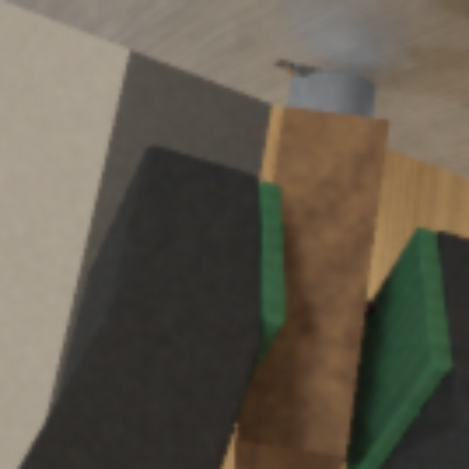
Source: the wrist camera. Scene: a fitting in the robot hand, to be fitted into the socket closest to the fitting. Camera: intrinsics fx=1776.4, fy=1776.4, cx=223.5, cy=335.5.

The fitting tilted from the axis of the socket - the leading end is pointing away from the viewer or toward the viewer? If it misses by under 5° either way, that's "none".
away
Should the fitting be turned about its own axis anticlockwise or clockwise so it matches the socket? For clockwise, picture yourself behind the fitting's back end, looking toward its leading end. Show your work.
Across its leading end, its midline runs from (297, 79) to (383, 90)
Matched to the socket, that would run from (300, 74) to (379, 95)
So it's rolled about 18° anticlockwise
Final answer: clockwise
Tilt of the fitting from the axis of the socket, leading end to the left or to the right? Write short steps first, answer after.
Leading end at (340, 84)
30 mm back along its center line: (288, 455)
If it were straight, that would be at (224, 446)
The difference has a component of 63.1 px to the right
At about 13.06 px/mm, that's 63.1 / 13.06 = 4.8 mm
Its back end leans asin(4.8 / 30) = 9° that way, so its leading end points to the left
Final answer: left
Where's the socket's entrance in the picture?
(327, 81)
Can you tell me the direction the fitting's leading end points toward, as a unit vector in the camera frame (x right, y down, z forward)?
[0.14, -0.96, 0.23]
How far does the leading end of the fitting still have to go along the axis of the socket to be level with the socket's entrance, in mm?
0.8 mm
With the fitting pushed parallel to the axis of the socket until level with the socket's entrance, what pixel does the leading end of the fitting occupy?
(343, 75)
